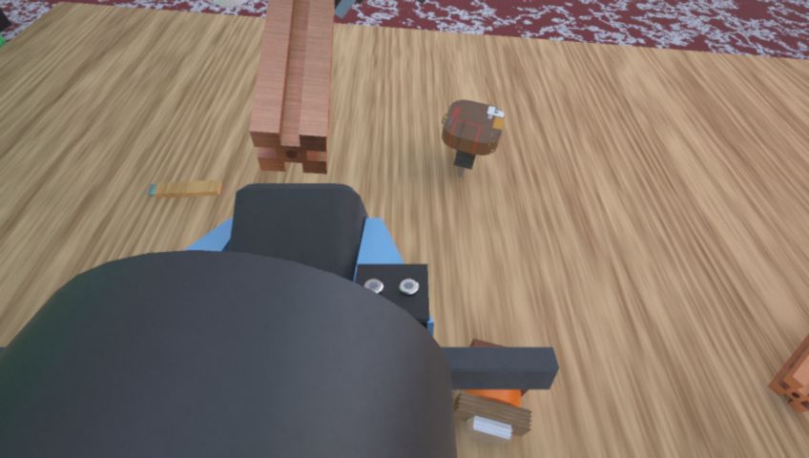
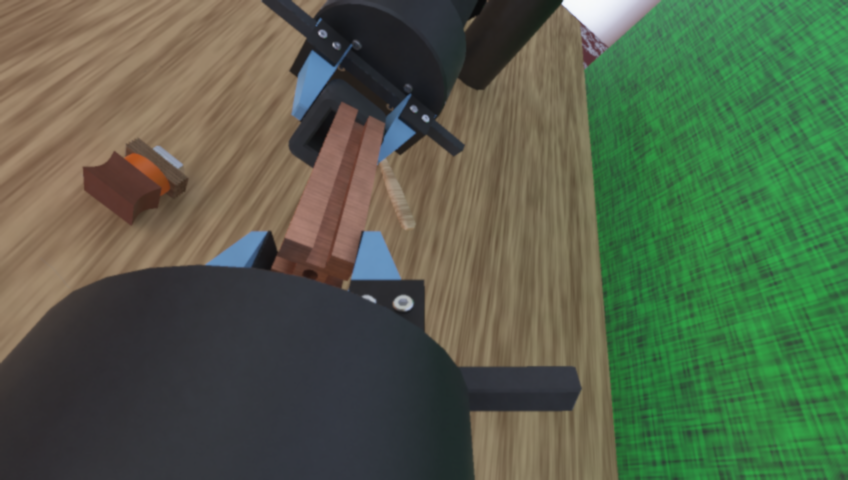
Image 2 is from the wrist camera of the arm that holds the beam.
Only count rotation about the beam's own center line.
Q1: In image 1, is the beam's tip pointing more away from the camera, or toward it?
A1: toward

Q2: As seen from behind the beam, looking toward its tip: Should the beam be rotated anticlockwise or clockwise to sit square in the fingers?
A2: anticlockwise
